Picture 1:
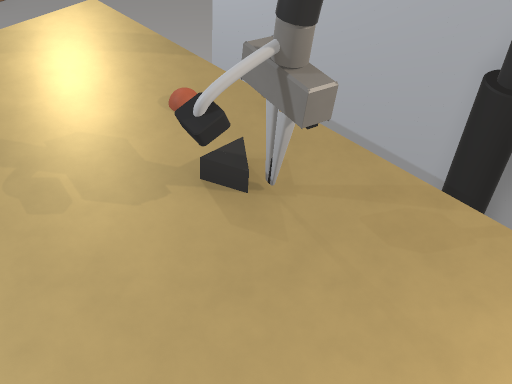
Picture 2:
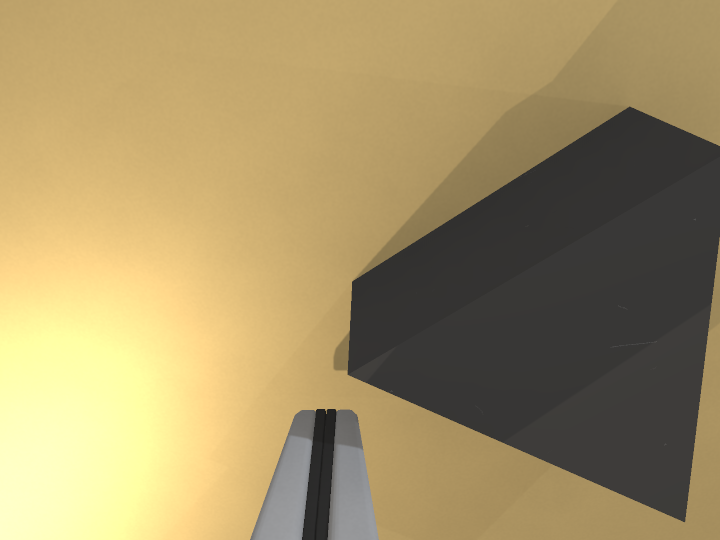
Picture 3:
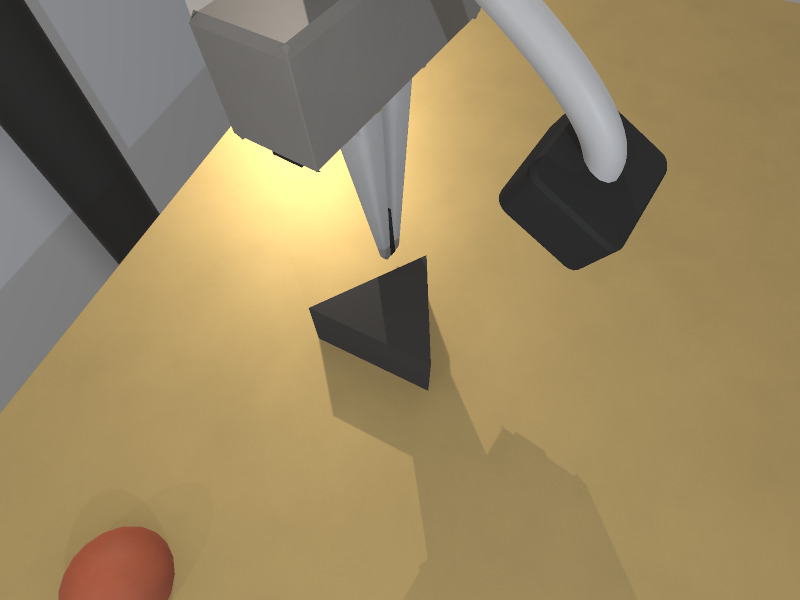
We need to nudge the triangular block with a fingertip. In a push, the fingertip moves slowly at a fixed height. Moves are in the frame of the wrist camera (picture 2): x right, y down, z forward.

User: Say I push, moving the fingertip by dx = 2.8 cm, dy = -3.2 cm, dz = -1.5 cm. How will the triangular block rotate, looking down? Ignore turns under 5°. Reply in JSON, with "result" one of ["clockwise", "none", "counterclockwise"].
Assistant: {"result": "clockwise"}
